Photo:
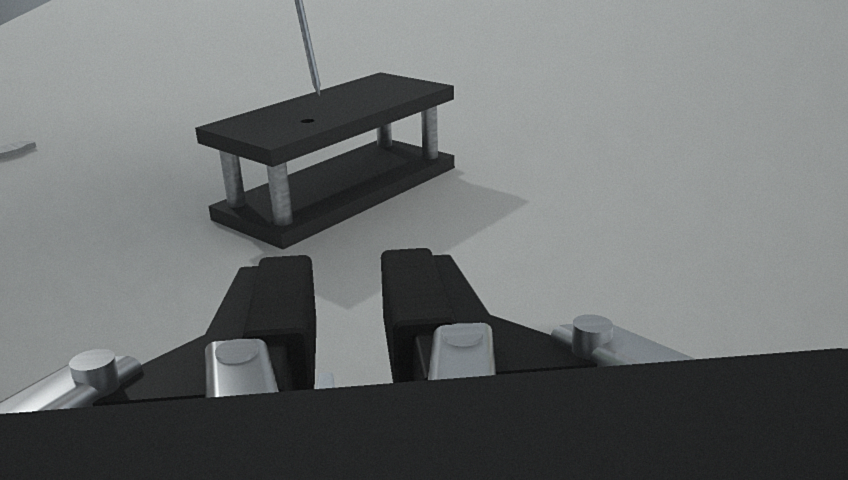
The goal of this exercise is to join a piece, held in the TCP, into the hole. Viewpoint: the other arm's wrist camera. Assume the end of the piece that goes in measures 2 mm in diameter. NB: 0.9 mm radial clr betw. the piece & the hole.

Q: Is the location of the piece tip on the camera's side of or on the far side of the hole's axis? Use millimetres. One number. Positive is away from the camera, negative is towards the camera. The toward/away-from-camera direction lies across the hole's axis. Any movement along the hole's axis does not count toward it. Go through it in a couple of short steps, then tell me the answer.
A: Bottom at [319, 96], hole at [307, 120]
Gap along the axis ≈ 7.8 mm
Pushed straight in, it lands at [321, 125]
Its miss has a component of 5.6 px towards the camera
Scale that way ≈ 1.12 px/mm
Offset = 5.6 / 1.12 = 5.0 mm
So: -5.0

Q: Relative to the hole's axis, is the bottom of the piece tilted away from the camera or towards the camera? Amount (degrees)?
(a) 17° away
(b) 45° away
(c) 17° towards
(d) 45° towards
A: c

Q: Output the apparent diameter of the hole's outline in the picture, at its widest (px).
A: 14 px

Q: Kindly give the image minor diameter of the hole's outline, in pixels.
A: 4 px

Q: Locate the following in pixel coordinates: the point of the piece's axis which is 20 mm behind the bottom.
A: [301, 16]

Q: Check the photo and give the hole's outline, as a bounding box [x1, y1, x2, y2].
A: [300, 118, 314, 123]

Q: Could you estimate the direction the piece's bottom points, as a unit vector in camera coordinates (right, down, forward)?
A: [0.19, 0.97, 0.18]

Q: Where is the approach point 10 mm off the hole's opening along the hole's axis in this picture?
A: [303, 83]

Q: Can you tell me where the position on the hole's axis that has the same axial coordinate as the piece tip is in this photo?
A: [304, 92]

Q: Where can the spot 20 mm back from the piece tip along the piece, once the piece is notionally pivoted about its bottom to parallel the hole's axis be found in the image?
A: [311, 15]
